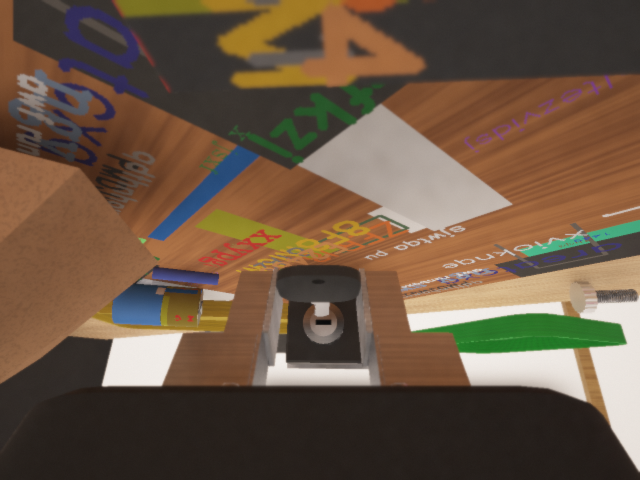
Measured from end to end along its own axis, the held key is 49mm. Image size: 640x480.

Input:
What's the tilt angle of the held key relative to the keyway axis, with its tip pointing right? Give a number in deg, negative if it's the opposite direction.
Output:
-1
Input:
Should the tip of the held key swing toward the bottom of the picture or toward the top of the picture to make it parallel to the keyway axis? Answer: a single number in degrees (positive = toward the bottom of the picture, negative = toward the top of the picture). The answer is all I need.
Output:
-5
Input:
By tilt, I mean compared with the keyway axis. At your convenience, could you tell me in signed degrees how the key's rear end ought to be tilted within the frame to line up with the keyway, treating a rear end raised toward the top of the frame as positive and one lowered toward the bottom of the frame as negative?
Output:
-5°
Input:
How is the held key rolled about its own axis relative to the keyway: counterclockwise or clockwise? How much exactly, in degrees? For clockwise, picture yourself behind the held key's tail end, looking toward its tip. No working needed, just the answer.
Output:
1° counterclockwise
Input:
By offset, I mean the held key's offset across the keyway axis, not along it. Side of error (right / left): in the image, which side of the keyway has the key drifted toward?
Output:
Left
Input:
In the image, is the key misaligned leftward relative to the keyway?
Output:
Yes
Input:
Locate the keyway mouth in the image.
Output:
[323, 322]
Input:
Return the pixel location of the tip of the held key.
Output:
[320, 313]
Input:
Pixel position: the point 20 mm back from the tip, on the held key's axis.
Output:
[319, 299]
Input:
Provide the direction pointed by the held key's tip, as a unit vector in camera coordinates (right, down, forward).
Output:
[0.00, 0.46, 0.89]
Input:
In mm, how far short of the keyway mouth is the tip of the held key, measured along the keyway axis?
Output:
Hard to tell when looking along the axis: about 18 to 36 mm. A look from the side would settle it.
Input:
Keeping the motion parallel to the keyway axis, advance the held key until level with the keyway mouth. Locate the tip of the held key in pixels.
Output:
[321, 322]
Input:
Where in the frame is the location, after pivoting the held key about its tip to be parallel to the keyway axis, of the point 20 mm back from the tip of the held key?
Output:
[318, 304]
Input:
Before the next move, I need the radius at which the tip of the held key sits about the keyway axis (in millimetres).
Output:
1
